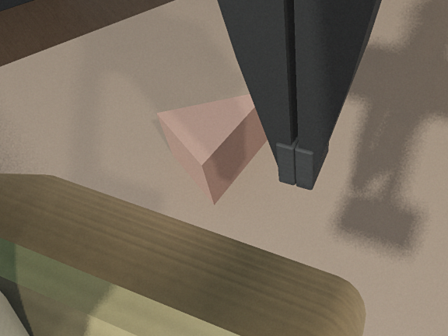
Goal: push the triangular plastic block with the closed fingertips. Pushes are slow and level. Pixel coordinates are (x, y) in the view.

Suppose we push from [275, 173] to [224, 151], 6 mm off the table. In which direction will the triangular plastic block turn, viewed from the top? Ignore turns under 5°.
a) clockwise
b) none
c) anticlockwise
c
